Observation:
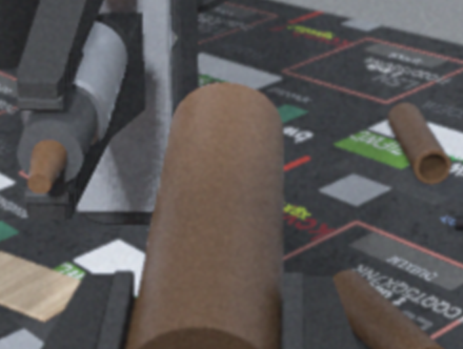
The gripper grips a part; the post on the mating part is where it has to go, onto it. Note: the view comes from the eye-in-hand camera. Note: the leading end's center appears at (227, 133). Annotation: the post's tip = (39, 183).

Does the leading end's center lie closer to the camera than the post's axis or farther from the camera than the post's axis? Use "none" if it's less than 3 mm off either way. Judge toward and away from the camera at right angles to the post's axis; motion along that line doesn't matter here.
closer
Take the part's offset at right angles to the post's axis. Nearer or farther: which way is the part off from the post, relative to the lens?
Nearer
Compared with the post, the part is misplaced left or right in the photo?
Right
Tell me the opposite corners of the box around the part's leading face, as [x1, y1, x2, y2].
[170, 81, 283, 182]
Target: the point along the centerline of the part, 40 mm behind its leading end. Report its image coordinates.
(209, 303)
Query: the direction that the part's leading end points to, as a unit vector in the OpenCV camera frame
[0.02, -0.38, 0.92]
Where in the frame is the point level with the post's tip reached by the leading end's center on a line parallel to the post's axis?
(227, 127)
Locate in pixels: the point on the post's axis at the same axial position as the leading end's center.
(36, 190)
